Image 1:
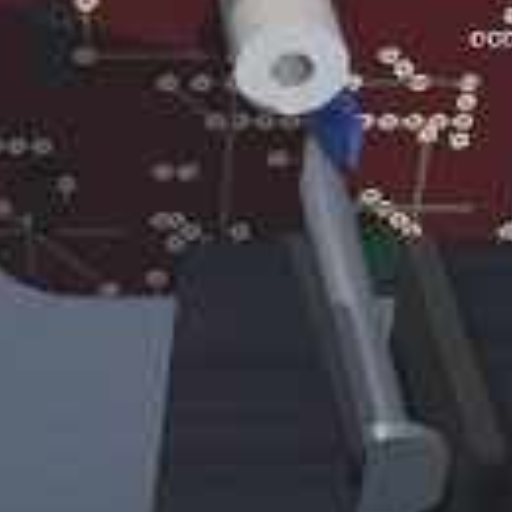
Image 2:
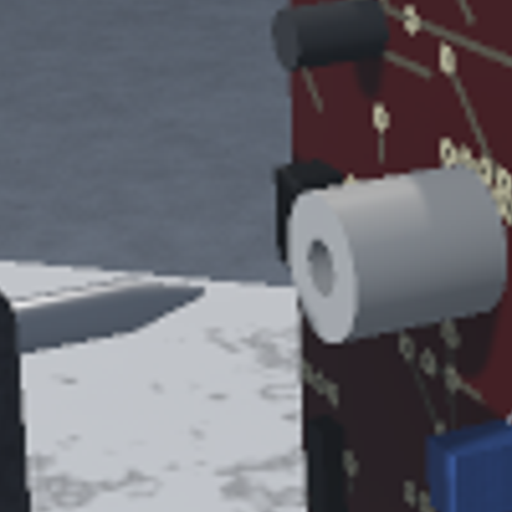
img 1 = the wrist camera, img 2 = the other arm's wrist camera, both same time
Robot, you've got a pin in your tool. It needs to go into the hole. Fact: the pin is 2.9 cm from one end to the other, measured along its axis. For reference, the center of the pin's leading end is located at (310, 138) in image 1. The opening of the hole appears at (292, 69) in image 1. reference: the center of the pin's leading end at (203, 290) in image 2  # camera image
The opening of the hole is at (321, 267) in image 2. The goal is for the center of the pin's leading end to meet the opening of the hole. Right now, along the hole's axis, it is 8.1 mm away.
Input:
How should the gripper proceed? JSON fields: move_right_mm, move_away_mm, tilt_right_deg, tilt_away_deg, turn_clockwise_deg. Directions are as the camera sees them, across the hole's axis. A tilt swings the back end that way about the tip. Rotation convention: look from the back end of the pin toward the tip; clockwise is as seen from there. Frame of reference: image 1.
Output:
{"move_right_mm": 0.0, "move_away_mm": 0.0, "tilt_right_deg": 0, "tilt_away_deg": 0, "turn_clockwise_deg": 0}
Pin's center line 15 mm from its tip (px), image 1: (348, 292)
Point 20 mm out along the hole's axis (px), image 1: (340, 256)
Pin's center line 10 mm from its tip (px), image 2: (52, 320)
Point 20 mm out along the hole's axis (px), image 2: (23, 325)
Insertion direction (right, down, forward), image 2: [0.91, -0.16, 0.38]
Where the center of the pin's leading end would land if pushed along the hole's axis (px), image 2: (321, 268)
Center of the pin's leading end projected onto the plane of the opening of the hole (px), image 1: (292, 69)
